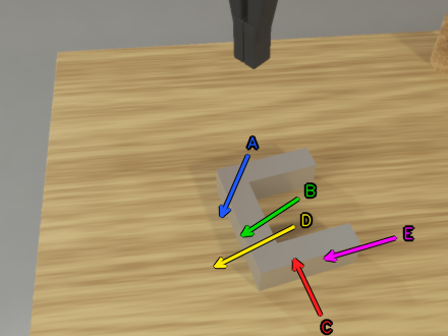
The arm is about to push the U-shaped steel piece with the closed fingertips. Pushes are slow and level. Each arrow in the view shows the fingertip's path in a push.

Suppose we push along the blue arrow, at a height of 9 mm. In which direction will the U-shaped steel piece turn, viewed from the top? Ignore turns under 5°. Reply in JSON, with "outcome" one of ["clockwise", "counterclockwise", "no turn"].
{"outcome": "counterclockwise"}
